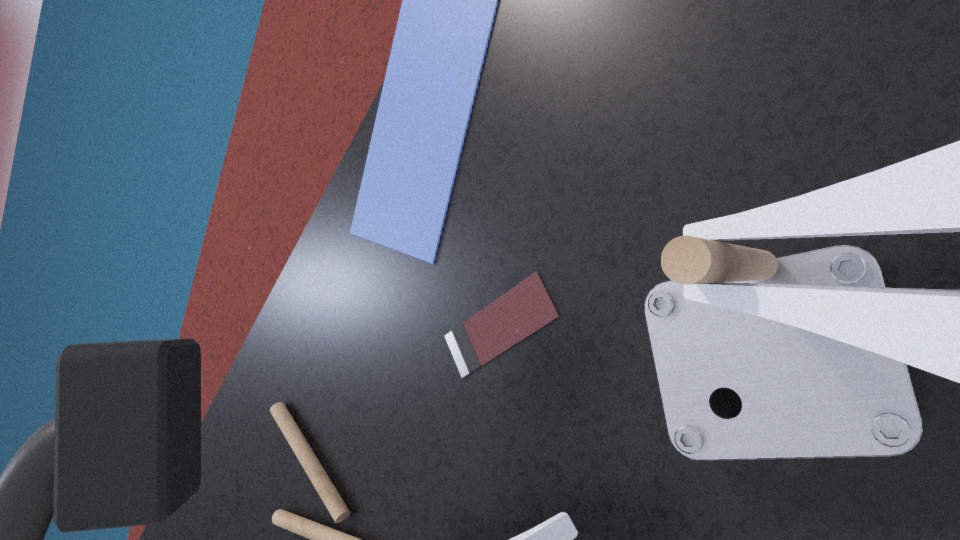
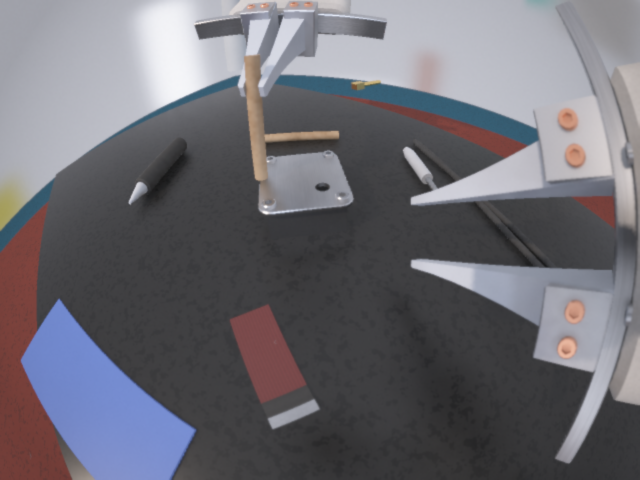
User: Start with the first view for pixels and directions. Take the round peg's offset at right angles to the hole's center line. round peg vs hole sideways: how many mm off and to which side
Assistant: 9 mm, right
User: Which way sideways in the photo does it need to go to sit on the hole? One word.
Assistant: left
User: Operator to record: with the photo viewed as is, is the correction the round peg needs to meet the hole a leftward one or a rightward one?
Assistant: Leftward
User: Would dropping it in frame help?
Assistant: Yes
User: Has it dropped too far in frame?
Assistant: No
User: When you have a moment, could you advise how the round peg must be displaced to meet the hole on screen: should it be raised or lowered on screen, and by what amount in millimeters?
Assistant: Lowered, 33 mm
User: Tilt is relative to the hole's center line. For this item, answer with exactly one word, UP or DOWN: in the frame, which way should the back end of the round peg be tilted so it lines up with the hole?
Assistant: UP
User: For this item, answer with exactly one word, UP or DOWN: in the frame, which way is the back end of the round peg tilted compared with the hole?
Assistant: DOWN
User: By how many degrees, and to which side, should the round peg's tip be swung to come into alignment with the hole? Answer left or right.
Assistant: 2 degrees, right
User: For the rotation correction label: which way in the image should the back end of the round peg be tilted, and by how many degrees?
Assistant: Left, 2°
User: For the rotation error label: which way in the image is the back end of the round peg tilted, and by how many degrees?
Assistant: Right, 2°
